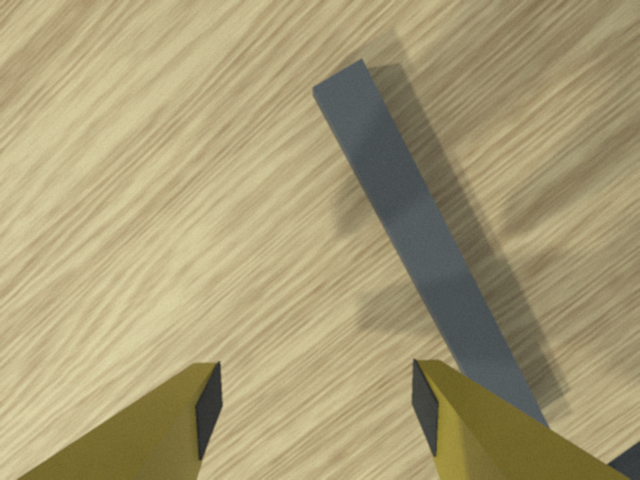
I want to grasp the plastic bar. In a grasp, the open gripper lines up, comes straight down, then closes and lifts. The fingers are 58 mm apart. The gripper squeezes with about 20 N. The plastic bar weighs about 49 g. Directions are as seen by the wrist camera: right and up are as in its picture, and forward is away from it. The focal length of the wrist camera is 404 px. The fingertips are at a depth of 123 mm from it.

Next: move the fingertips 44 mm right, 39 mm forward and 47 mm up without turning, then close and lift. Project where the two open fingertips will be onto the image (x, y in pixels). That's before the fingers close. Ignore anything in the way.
[356, 232] and [500, 230]

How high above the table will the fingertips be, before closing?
6 mm

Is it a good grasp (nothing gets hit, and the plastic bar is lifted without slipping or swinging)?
Yes.
